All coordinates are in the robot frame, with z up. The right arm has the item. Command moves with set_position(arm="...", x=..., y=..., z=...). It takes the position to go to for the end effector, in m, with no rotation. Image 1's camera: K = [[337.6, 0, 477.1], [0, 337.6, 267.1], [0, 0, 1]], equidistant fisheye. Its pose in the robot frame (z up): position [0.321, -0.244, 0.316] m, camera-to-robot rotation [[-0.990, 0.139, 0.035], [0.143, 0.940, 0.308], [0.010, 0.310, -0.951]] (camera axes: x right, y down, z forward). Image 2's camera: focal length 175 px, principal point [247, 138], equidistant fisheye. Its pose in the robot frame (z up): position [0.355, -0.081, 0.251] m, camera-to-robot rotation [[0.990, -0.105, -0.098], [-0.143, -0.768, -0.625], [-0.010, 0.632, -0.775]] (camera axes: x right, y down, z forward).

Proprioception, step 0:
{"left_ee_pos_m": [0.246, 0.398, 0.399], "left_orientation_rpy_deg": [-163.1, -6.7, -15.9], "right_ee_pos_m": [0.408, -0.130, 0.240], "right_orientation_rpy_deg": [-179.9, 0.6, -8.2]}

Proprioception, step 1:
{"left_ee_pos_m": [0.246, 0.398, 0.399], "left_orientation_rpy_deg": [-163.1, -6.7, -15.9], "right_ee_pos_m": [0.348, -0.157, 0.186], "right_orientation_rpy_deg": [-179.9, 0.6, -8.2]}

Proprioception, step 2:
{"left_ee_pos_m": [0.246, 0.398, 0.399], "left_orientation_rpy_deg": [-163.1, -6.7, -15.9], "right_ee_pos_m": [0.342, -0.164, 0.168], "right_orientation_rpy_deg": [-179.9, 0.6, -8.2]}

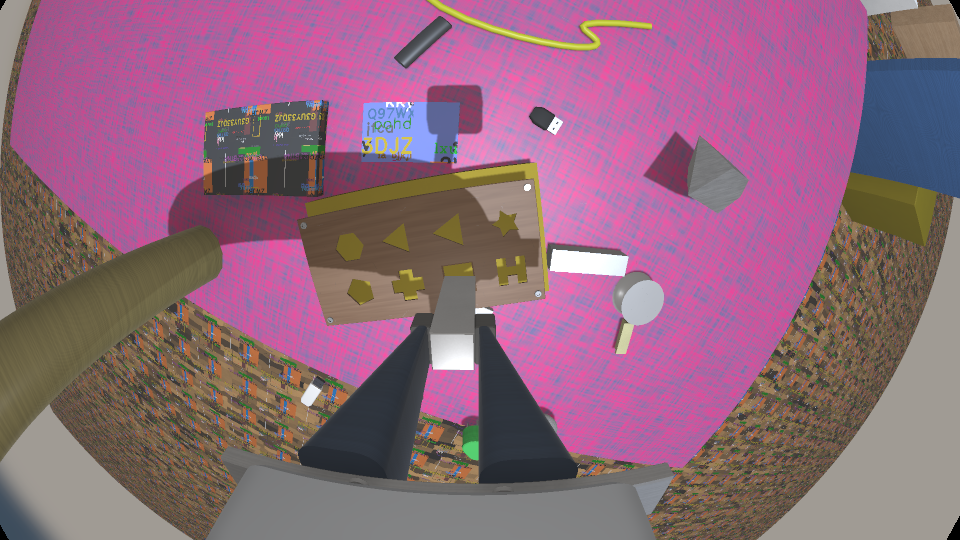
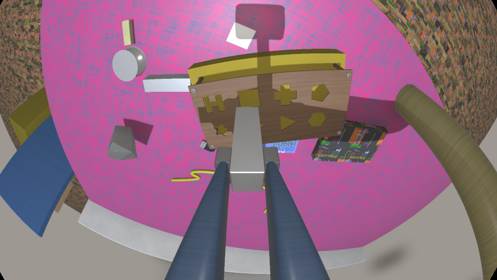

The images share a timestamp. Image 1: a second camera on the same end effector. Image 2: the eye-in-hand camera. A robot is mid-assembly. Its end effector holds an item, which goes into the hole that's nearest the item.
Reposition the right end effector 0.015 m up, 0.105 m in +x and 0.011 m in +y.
set_position(arm="right", x=0.447, y=-0.153, z=0.183)
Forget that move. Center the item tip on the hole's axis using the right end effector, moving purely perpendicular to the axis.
set_position(arm="right", x=0.344, y=-0.162, z=0.168)
